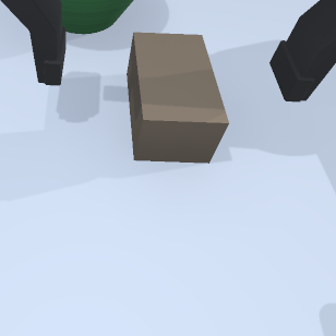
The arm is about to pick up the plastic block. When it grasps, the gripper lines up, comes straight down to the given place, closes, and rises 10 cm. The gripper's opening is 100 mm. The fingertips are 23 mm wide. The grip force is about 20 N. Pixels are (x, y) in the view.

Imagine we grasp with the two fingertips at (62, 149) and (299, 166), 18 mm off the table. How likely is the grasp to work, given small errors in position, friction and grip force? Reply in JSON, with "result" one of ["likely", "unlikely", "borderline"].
{"result": "borderline"}
